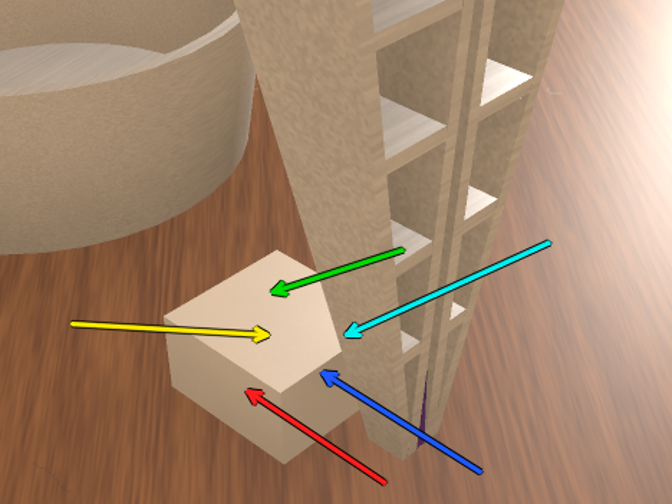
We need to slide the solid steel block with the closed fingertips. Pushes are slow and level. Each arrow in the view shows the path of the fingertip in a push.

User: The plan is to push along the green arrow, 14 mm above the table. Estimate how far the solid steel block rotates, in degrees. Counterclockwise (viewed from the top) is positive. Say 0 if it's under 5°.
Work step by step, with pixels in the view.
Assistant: The push goes from [402, 250] to [273, 292].
In the view, it goes mostly left.
The center of mass is at [280, 351]. Projected to the push's height, it's at [279, 332].
The push's line passes above the center of mass.
Pushing left, above the center of mass, turns it counterclockwise.
Answer: 20
